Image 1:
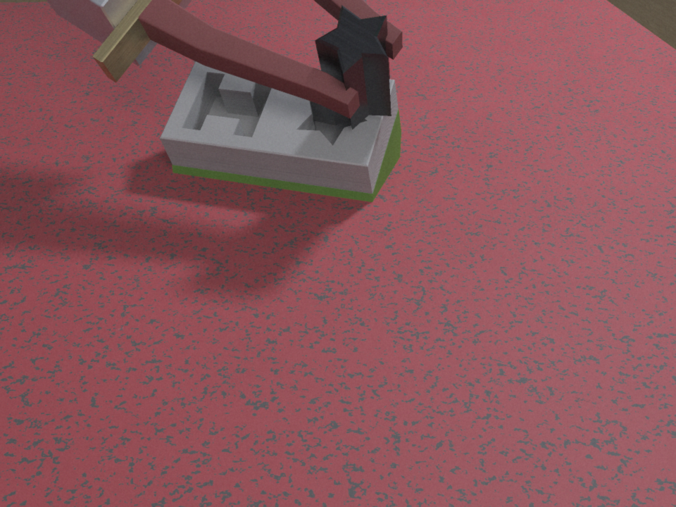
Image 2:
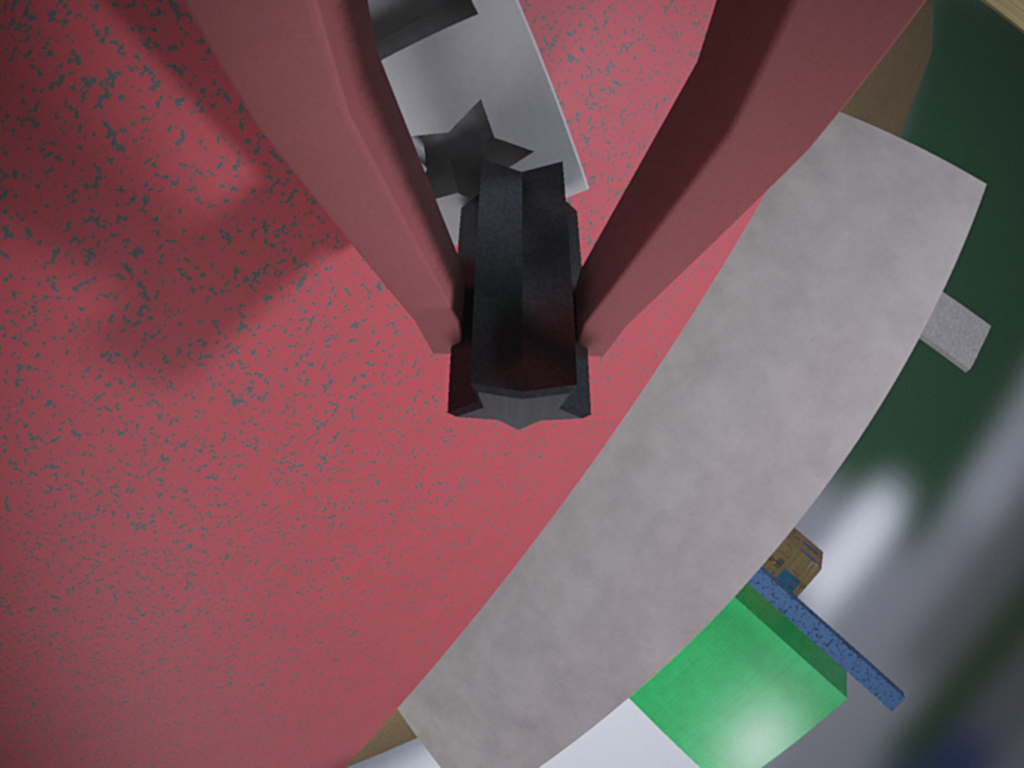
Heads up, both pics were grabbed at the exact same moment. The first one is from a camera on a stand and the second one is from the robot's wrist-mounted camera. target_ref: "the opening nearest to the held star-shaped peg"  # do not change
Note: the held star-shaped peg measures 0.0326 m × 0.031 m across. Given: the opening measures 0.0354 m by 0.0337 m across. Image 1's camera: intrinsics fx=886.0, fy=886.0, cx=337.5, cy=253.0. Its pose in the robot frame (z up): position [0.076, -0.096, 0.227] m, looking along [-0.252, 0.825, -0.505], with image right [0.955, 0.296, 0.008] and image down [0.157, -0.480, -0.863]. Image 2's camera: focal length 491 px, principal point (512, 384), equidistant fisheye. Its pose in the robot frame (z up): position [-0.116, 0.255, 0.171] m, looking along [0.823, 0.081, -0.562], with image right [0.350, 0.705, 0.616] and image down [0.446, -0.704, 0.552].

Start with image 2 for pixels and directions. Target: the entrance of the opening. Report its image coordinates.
(465, 161)

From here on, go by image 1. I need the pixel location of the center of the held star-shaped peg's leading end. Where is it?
(362, 99)

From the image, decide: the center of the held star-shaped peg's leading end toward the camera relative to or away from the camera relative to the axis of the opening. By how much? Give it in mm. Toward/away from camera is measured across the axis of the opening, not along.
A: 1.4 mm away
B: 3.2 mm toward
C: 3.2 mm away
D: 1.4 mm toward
C

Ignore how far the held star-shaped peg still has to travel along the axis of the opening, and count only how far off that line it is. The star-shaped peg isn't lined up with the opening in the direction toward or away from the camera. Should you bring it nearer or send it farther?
Nearer

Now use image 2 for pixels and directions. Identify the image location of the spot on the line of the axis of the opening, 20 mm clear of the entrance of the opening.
(476, 204)

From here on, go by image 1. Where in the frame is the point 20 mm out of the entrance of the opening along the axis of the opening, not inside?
(325, 88)

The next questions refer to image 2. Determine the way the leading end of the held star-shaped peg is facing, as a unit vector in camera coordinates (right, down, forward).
[0.01, -0.94, 0.35]

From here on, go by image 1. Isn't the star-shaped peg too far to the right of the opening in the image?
Yes

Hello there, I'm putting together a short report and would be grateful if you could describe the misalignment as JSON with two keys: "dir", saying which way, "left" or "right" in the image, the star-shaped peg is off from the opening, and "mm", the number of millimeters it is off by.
{"dir": "right", "mm": 16.7}

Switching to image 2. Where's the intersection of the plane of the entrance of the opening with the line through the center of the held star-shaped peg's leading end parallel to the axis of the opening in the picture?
(517, 185)

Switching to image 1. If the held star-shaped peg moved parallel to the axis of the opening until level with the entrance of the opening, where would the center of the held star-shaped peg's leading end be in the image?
(363, 104)

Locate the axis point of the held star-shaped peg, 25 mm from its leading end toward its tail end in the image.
(359, 76)

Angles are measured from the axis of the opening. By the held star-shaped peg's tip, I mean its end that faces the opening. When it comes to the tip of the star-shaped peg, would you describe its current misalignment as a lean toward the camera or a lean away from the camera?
Away

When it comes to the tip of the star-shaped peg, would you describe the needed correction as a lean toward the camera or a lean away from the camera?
Toward

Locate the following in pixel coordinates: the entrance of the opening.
(331, 116)

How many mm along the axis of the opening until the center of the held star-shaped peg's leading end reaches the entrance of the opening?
3.9 mm

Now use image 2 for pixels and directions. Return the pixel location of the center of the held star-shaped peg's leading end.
(520, 192)

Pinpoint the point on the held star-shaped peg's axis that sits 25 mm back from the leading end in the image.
(520, 267)

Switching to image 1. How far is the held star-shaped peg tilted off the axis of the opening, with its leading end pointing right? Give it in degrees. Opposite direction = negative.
-1

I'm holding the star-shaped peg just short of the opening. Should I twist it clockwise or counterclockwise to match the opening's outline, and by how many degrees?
Counterclockwise, 21 degrees.

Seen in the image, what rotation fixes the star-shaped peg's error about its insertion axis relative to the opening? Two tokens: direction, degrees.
anticlockwise 21
